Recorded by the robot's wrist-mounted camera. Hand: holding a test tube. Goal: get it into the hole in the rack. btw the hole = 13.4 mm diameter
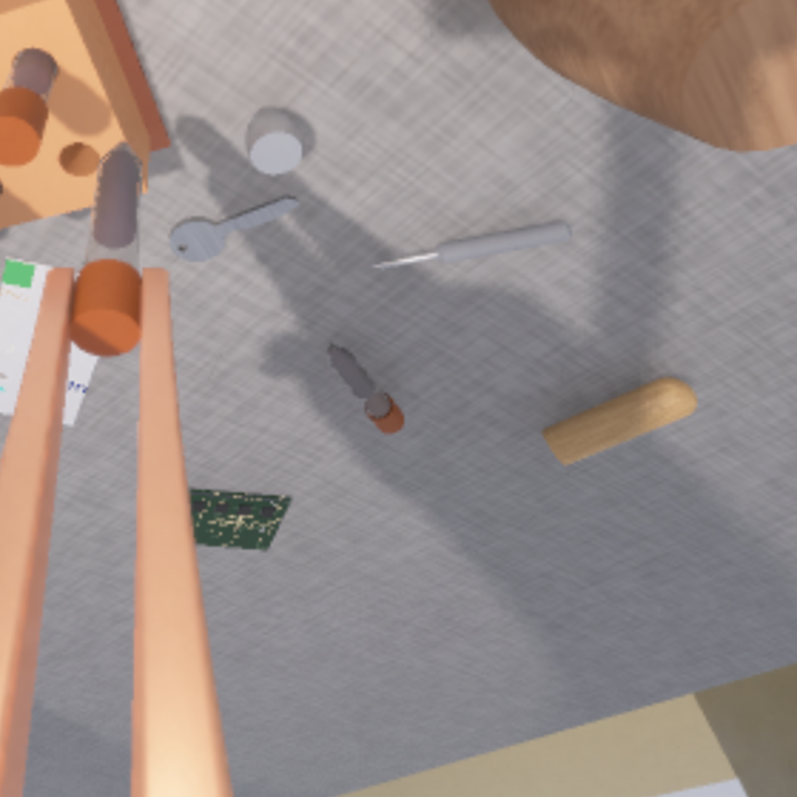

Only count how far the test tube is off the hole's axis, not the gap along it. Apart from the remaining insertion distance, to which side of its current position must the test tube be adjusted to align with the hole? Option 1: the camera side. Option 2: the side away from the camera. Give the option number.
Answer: 2

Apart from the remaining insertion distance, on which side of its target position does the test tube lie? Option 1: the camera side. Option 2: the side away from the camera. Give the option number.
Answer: 1

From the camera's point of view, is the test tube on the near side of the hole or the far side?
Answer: The near side.

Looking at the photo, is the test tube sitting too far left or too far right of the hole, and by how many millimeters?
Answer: Too far right, 12.3 mm

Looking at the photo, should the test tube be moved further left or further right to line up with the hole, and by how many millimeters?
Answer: Further left, 12.3 mm

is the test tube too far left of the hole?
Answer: no
